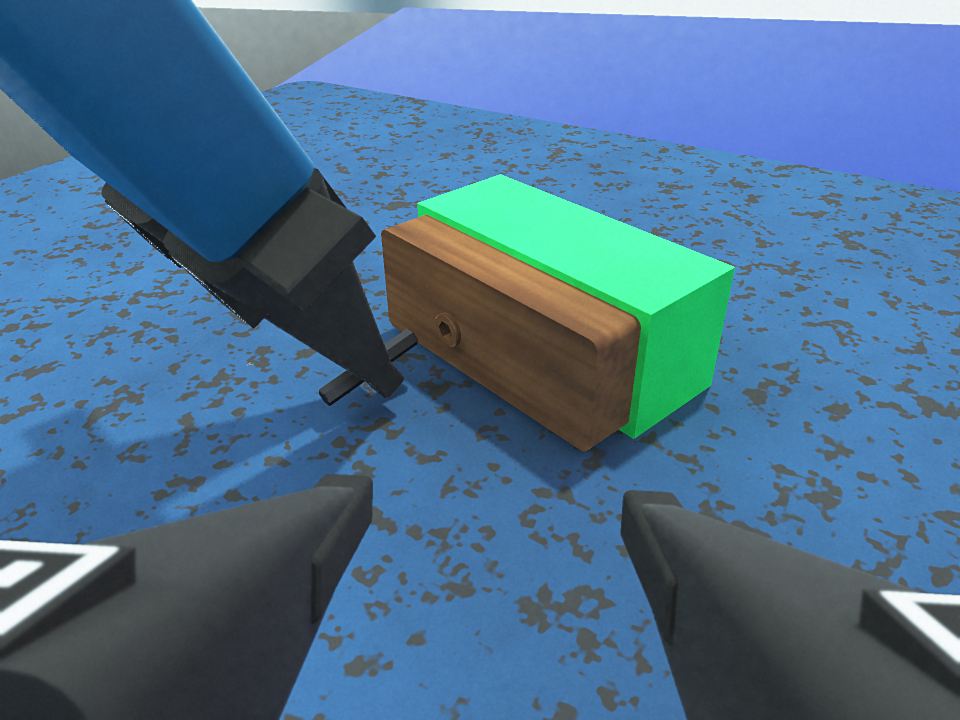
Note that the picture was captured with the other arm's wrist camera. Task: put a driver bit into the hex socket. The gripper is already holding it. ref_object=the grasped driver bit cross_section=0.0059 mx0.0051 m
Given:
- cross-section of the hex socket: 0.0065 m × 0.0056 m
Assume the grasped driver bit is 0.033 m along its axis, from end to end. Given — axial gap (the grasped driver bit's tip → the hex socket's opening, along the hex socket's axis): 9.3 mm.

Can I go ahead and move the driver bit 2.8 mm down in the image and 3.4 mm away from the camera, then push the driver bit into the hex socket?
No. That move goes the wrong way. Swing the driver bit's rear end 9.4° up in the image and 8.1° towards the camera, pivoting on its tip. Move the driver bit 2.8 mm down in the image and 3.4 mm towards the camera. Then push it straight in.
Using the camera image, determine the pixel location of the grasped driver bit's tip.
(412, 336)
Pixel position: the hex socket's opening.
(445, 330)
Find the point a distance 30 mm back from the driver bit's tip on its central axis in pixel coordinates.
(333, 391)
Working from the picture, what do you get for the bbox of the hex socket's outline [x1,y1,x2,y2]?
[439, 321, 451, 340]
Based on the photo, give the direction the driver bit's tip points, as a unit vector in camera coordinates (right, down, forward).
[0.73, -0.55, 0.40]
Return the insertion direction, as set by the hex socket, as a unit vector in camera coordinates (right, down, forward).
[0.75, -0.39, 0.54]
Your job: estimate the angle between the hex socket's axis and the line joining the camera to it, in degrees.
58.7°
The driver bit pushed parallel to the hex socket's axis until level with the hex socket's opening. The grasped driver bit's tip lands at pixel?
(436, 325)
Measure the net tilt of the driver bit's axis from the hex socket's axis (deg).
12.4°
